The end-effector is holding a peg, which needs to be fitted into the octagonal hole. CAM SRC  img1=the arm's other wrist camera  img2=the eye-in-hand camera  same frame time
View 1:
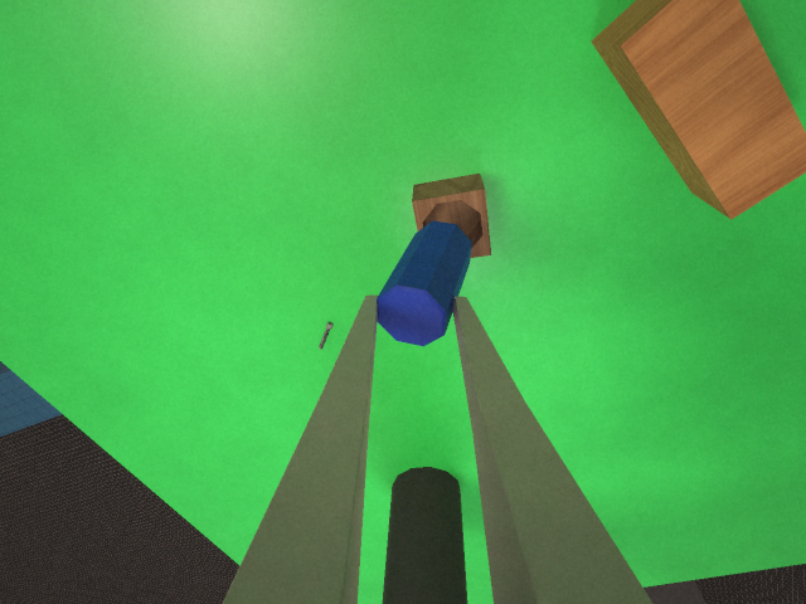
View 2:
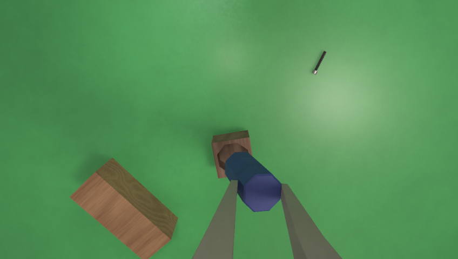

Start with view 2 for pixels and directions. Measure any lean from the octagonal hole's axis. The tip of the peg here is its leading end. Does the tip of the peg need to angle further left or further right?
Further right
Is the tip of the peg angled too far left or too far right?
Too far left
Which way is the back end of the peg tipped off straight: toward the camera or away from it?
The back end is tipped toward the camera.
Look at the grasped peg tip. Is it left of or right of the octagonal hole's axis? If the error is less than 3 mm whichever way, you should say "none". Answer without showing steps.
Right
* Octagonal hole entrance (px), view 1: (452, 229)
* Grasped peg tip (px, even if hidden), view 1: (443, 247)
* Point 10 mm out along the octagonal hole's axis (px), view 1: (453, 237)
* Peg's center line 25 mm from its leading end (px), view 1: (430, 274)
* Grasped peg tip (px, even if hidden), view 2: (240, 166)
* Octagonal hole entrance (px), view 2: (233, 158)
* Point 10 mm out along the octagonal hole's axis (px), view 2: (233, 162)
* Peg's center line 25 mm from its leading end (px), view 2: (248, 176)
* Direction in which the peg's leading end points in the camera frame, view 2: [-0.22, -0.18, 0.96]
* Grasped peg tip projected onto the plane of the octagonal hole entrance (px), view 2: (239, 158)
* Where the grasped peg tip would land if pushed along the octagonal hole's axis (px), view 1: (442, 229)
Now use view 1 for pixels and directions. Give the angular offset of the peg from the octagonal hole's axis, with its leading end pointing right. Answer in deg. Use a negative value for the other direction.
14
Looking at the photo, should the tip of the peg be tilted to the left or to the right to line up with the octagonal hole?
To the left.
